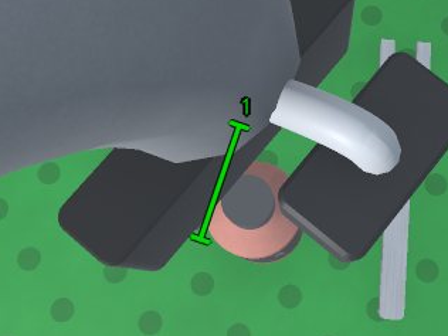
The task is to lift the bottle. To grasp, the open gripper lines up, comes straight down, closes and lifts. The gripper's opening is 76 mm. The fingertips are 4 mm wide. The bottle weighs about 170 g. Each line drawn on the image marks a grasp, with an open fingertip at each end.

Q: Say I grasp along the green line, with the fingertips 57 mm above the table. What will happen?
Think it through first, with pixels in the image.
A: Open fingertips: (200, 239) and (239, 125)
Way in: clear.
The fingers overlap it by 26 mm from their tips.
They only catch its edge, so the first finger pushes it aside.
Answer: A finger catches its edge, and pushes it aside.
